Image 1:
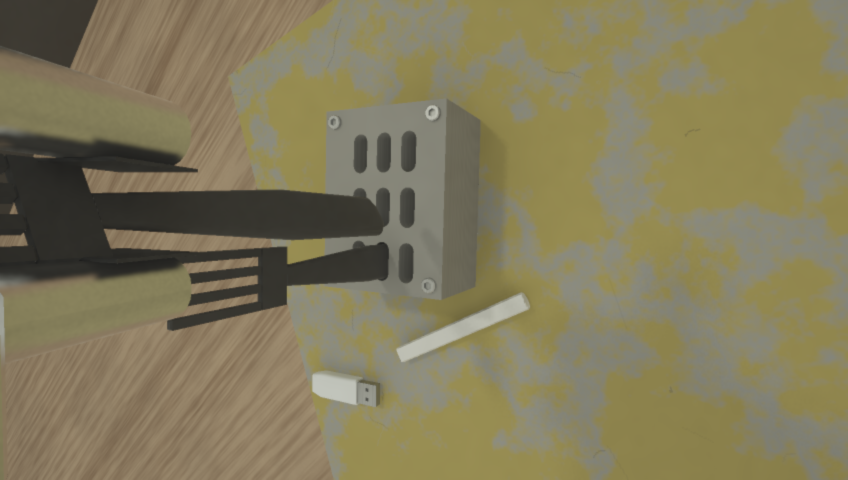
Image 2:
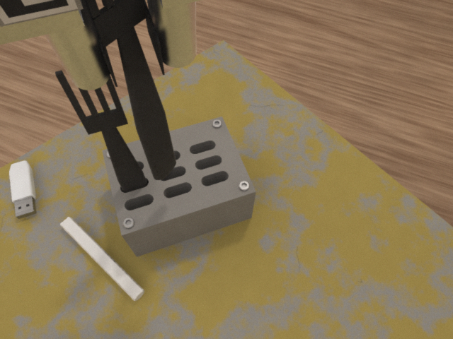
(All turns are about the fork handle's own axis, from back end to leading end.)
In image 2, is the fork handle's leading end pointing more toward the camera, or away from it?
away

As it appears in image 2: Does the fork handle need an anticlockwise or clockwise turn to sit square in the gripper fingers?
clockwise

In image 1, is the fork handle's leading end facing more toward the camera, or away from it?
away

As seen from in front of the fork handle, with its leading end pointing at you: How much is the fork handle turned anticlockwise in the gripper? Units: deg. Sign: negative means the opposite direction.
-30.8
